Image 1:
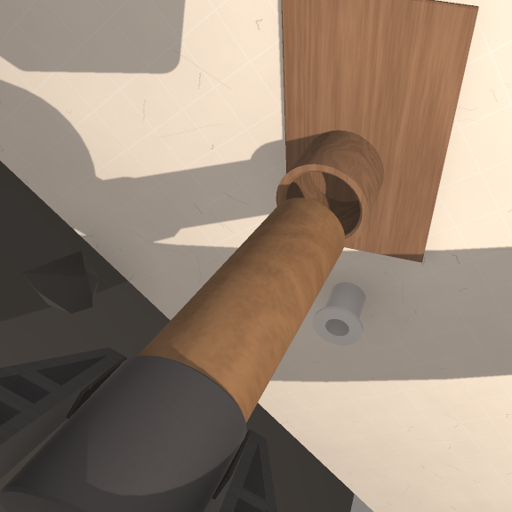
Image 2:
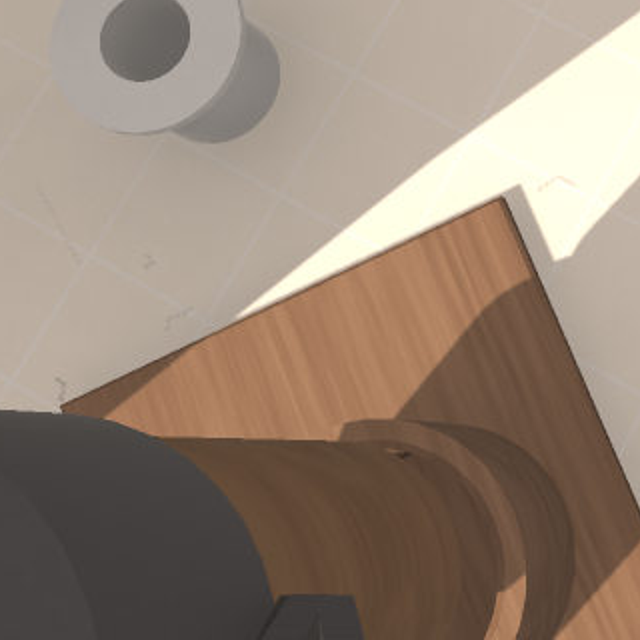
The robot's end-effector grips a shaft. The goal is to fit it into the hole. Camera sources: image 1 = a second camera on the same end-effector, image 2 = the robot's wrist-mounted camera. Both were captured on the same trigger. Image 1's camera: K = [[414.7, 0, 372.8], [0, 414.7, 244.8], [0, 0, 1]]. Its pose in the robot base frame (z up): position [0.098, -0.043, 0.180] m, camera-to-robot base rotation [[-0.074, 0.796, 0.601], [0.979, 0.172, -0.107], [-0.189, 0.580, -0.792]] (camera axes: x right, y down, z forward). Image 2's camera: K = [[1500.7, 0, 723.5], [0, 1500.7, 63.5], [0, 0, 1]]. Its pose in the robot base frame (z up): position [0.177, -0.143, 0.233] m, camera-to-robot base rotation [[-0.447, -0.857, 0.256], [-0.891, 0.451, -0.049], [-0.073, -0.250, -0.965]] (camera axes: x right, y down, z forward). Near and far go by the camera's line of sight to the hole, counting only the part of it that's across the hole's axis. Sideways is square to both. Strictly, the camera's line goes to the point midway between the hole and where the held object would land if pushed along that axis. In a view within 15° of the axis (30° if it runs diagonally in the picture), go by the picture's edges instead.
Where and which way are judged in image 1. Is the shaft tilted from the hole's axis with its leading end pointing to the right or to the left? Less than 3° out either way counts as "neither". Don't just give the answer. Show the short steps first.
Leading end at (309, 230)
50 mm back along its center line: (244, 318)
If it were straight, that would be at (255, 325)
The difference has a component of 12.9 px to the left
At about 3.51 px/mm, that's 12.9 / 3.51 = 3.7 mm
Its back end leans asin(3.7 / 50) = 4° that way, so its leading end points to the right
Answer: Right

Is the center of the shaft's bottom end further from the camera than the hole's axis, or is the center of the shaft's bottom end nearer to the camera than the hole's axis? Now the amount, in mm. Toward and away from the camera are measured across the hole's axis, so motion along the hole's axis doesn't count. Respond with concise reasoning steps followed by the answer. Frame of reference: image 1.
Image 1: leading end at (309, 230), hole at (321, 208)
Image 2: leading end at (334, 574), hole at (370, 580)
Let g be the gap along the axis, d the offset away from image 1's camera, and s the offset to the right in image 1
s ≈ 0.0 mm
In image 1 it looks 9.6 mm out along the axis: 0.59 g + 0.81 d = 9.6
In image 2 it looks -1.7 mm across the axis (down is positive): -0.98 d - 0.22 s = -1.7
Solving: g = 13.9 mm, d = 1.7 mm
Answer: 1.7 mm further

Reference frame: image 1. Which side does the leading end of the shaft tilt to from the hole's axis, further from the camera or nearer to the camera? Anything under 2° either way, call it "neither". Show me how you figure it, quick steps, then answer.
If it were straight, the shaft would be seen about 39° from end-on
It's seen about 39° from end-on
Its back end leans 39 - 39 = 0°
Answer: neither
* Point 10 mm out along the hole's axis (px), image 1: (314, 221)
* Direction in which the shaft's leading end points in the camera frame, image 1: [0.25, -0.54, 0.80]
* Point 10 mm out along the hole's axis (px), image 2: (344, 587)
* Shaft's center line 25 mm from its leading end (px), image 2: (271, 594)
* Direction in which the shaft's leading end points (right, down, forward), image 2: [0.00, 0.25, 0.97]
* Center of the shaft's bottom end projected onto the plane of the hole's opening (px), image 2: (370, 565)
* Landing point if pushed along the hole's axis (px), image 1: (320, 211)

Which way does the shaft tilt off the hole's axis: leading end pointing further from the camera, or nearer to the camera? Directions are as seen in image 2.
Further

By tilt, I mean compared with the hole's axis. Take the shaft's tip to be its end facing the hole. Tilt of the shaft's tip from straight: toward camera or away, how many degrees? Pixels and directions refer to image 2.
Away, 4°
